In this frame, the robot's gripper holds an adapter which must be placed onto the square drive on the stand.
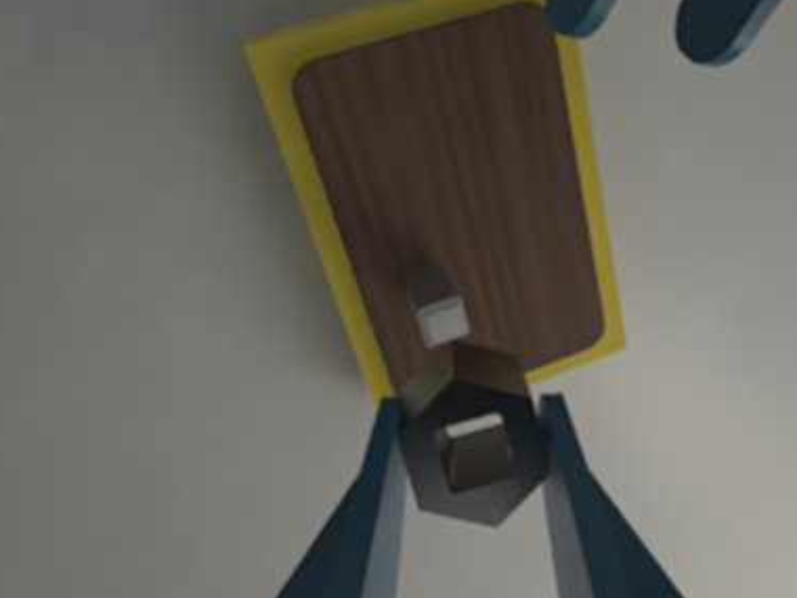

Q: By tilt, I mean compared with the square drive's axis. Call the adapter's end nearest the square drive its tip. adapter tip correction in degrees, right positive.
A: -7
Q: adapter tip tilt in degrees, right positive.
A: 7
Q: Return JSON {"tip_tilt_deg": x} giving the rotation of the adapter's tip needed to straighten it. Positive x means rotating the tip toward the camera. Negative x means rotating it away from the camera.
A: {"tip_tilt_deg": 18}
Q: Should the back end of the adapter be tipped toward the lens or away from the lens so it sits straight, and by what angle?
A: Away from the lens, 18°
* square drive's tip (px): (444, 325)
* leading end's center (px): (469, 402)
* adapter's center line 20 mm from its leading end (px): (474, 448)
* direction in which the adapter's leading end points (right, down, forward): [-0.03, -0.09, 1.00]
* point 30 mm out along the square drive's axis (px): (476, 395)
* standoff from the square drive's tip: 31 mm
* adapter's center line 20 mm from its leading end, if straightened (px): (497, 468)
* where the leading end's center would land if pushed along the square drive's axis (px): (438, 328)
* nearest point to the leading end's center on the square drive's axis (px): (477, 399)
